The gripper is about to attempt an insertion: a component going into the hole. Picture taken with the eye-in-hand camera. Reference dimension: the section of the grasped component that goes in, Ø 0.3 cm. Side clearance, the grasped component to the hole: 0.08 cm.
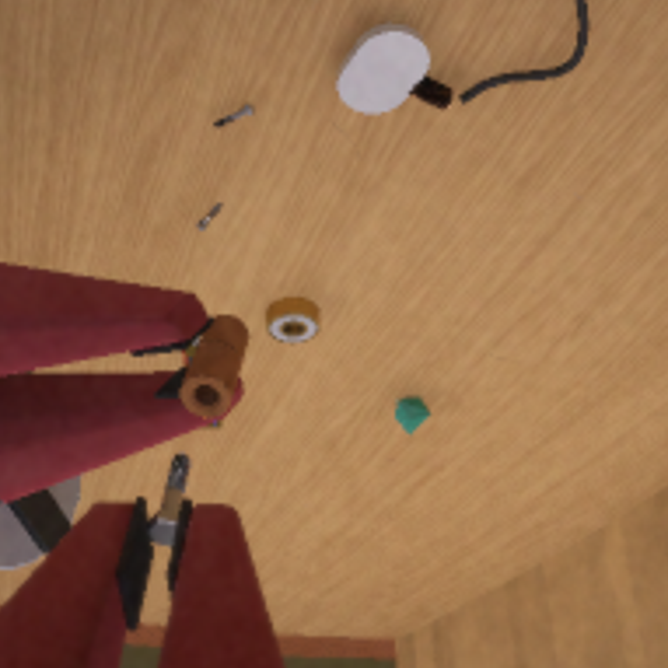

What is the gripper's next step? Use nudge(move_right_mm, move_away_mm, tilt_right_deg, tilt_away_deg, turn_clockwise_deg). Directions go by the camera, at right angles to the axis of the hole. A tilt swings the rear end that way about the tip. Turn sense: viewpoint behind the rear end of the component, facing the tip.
nudge(0.4, 1.2, -3, 4, 0)
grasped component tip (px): [181, 460]
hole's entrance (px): [205, 397]
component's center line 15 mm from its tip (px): [168, 520]
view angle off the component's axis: 35.7°
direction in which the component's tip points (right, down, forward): [-0.01, -0.37, 0.93]
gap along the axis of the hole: 20.1 mm
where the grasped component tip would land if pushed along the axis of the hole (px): [205, 391]
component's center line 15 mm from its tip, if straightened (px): [160, 524]
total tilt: 5.4°
